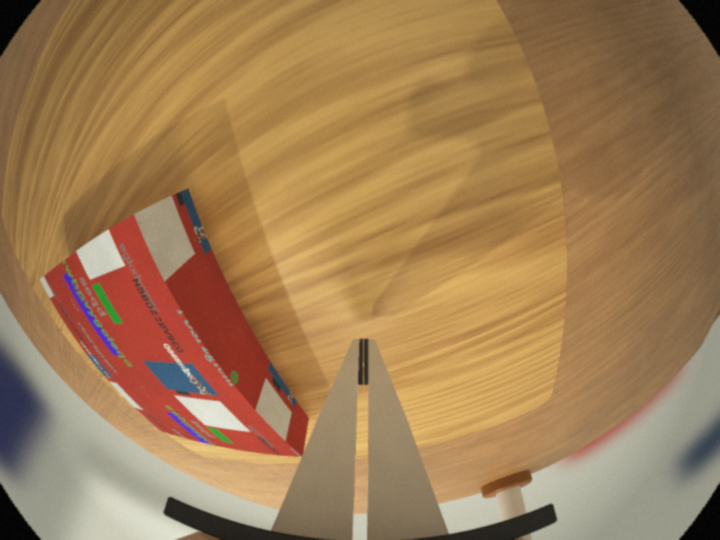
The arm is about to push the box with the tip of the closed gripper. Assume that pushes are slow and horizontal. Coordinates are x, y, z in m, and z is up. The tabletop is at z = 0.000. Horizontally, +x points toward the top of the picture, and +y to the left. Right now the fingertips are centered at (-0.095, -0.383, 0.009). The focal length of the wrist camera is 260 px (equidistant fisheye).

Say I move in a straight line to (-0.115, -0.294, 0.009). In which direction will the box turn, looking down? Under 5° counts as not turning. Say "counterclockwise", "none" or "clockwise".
none

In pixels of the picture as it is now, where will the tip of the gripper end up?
(187, 355)

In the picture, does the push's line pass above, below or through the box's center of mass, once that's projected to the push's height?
Through it
